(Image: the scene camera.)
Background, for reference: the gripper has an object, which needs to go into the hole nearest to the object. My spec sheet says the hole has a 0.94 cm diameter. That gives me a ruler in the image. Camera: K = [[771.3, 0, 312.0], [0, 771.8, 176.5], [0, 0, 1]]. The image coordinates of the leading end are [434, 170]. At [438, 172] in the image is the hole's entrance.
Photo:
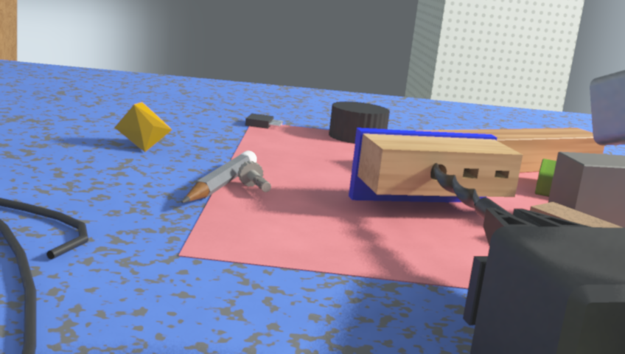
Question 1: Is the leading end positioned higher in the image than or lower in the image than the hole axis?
higher

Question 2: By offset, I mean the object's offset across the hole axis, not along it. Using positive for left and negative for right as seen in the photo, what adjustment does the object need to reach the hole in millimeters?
-2.7 mm

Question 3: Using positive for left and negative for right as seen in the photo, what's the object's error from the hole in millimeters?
+2.7 mm

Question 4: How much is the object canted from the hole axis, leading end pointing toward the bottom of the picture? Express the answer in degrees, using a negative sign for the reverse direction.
0
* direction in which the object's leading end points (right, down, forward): [-0.25, -0.29, 0.92]
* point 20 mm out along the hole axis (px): [454, 183]
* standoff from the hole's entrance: 0.2 mm
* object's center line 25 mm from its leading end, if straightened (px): [453, 185]
